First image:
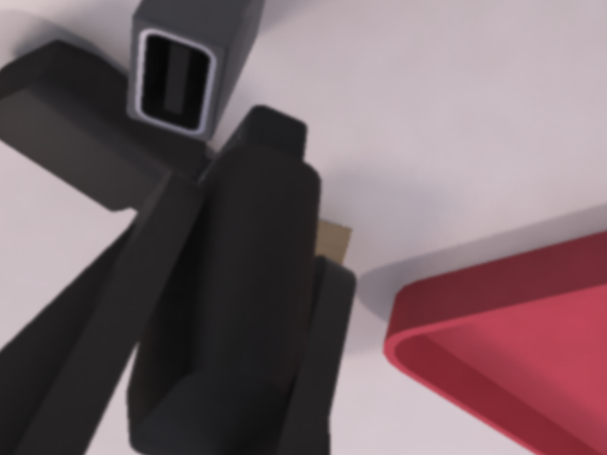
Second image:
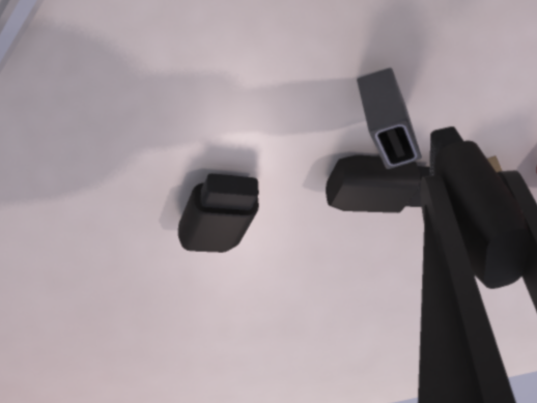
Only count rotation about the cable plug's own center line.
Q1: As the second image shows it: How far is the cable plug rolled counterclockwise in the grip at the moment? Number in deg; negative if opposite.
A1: 2

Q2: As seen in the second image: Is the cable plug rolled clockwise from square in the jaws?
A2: no

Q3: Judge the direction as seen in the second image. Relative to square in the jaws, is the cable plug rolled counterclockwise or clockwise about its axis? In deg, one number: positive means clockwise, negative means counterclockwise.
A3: -2
